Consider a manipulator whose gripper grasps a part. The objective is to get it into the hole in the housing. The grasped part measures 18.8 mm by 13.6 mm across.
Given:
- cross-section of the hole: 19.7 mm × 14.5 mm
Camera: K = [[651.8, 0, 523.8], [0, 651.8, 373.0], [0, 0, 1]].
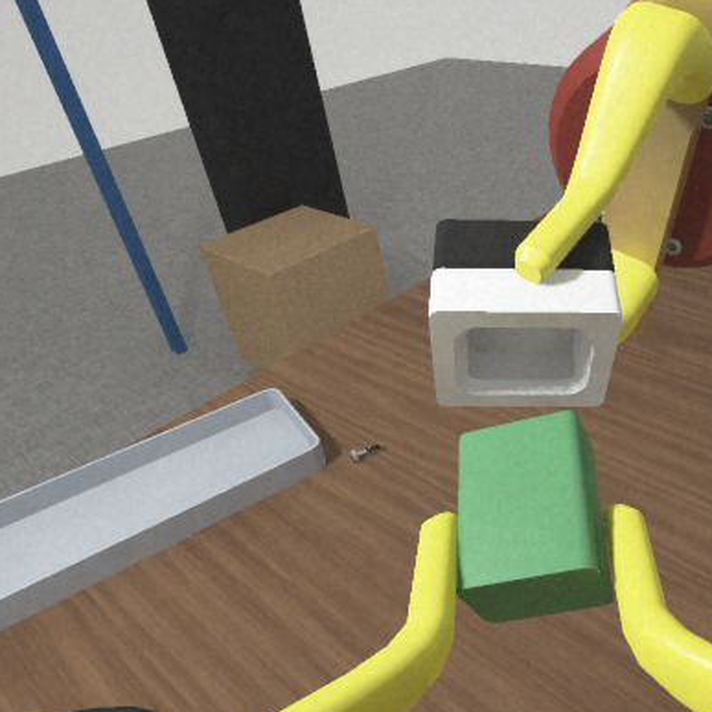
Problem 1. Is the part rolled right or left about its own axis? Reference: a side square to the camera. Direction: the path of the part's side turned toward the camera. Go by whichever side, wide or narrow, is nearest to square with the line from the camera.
left
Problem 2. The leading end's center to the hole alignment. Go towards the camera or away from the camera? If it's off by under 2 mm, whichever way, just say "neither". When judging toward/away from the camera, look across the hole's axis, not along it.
neither
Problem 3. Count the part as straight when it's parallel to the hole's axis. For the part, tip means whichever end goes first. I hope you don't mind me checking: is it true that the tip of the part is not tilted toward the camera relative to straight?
Yes
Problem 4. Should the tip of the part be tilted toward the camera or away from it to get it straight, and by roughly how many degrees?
Toward the camera, 2°
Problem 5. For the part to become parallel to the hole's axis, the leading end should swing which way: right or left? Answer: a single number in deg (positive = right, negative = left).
1
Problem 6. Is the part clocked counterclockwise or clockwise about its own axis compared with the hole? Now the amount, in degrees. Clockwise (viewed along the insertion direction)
counterclockwise, 20°
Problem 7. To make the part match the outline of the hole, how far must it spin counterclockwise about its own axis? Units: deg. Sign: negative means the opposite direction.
-20
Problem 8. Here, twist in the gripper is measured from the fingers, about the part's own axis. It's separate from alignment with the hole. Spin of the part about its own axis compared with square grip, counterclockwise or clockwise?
counterclockwise
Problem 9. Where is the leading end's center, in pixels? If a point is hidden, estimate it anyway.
[527, 445]
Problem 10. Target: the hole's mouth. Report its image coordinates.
[523, 363]
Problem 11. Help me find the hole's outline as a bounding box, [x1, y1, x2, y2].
[465, 335, 585, 388]
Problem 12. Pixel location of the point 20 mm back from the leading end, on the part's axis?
[535, 567]
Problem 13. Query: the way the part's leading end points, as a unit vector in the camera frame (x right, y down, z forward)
[-0.05, -0.76, 0.64]
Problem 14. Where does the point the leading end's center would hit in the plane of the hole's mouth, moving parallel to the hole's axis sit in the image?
[524, 362]
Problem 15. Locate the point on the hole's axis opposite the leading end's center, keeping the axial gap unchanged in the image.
[526, 446]
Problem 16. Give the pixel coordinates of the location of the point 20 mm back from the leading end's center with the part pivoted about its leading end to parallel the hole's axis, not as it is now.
[532, 569]
